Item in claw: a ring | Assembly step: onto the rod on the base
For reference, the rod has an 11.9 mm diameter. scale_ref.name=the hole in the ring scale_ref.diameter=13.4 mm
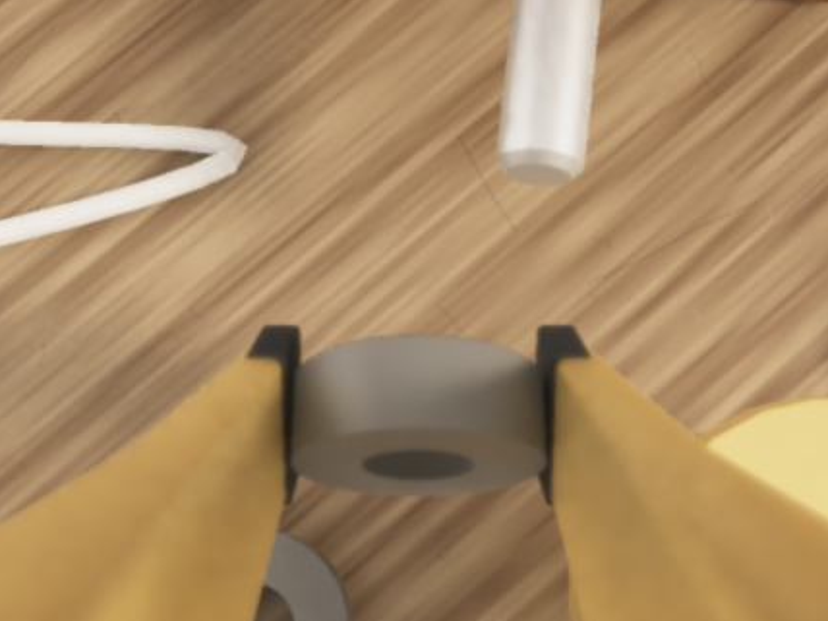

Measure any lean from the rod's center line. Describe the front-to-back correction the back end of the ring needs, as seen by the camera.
Leaning away from the camera
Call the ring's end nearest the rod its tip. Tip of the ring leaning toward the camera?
No
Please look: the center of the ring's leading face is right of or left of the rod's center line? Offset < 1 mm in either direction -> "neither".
left
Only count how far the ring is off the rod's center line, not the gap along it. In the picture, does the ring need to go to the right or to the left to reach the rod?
It needs to go to the right.
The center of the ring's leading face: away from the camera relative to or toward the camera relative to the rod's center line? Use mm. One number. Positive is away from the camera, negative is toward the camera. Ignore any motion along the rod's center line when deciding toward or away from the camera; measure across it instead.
-12
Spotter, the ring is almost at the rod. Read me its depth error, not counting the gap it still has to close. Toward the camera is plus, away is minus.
+12 mm
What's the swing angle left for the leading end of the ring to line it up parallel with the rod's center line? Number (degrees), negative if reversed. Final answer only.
-7
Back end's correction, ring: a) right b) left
b
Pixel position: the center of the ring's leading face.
(418, 380)
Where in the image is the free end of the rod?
(538, 175)
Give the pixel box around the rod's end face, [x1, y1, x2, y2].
[505, 163, 571, 186]
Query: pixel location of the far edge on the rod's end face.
(536, 185)
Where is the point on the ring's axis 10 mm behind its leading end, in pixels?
(418, 460)
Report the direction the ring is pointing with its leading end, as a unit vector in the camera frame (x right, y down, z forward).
[0.00, -0.94, 0.35]
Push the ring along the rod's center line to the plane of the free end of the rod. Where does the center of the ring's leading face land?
(448, 134)
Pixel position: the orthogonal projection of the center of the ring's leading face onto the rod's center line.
(514, 403)
